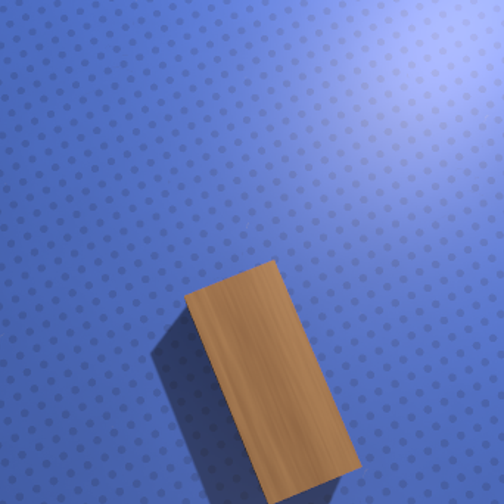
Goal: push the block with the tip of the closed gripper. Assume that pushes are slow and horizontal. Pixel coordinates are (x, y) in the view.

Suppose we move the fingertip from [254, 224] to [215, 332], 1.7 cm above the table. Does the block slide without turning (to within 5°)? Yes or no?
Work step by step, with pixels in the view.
In the view, it goes mostly down.
The center of mass is at [269, 381].
The push's line passes left of the center of mass.
Pushing down, left of the center of mass, turns it counterclockwise.
Answer: No
